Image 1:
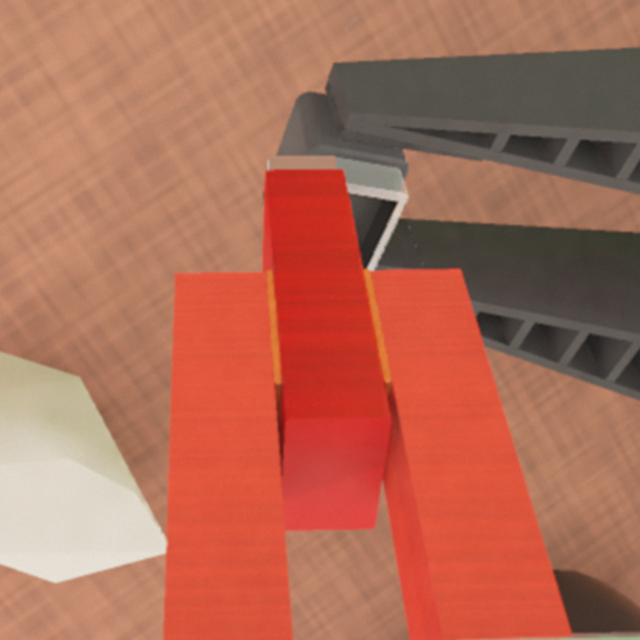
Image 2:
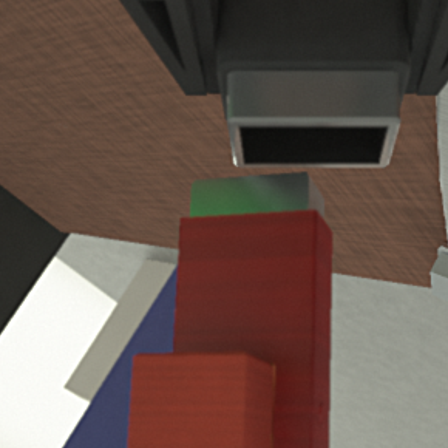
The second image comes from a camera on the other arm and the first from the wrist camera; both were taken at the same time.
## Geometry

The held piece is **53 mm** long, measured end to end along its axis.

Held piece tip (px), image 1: (298, 200)
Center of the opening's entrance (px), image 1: (344, 241)
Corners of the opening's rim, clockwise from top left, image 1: (329, 189), (399, 201), (358, 288), (292, 278)
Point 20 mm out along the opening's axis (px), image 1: (364, 329)
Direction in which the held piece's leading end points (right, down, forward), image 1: [-0.02, -0.63, 0.77]
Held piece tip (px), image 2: (259, 187)
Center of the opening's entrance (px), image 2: (312, 146)
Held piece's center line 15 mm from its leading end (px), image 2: (256, 284)
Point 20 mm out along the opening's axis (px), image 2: (313, 286)
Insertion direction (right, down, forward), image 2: [0.00, -0.97, 0.24]
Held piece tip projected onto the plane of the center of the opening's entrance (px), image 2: (259, 177)
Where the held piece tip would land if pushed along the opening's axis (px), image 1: (297, 194)
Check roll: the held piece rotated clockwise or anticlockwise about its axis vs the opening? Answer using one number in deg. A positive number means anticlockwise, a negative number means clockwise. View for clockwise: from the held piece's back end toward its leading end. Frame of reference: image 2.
+15
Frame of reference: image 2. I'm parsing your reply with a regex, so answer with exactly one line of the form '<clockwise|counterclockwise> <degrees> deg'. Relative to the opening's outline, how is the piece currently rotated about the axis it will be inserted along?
counterclockwise 15 deg
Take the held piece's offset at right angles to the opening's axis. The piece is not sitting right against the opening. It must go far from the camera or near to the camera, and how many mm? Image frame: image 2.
Near to the camera, by 10.6 mm.
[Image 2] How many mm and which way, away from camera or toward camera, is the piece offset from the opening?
10.6 mm away from the camera.
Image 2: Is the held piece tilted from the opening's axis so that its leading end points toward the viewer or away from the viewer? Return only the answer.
Toward
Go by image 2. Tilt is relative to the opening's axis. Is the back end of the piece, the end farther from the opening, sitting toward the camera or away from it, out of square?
Away from it
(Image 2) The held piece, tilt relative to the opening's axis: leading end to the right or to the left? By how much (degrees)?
1° right
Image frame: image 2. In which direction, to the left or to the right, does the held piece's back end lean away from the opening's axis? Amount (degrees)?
1° left
